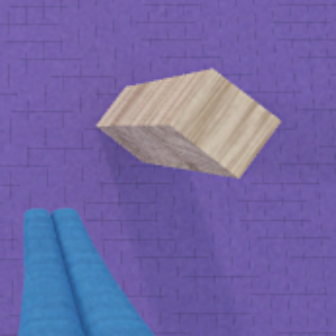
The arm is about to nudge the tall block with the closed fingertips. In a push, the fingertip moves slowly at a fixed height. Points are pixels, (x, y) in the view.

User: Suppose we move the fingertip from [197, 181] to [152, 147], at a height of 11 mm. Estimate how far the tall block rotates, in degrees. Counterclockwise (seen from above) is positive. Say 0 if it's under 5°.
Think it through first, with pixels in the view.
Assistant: In the view, it goes mostly left.
The center of mass is at [171, 123]. Projected to the push's height, it's at [140, 124].
The push's line passes below the center of mass.
Pushing left, below the center of mass, turns it clockwise.
Answer: -16
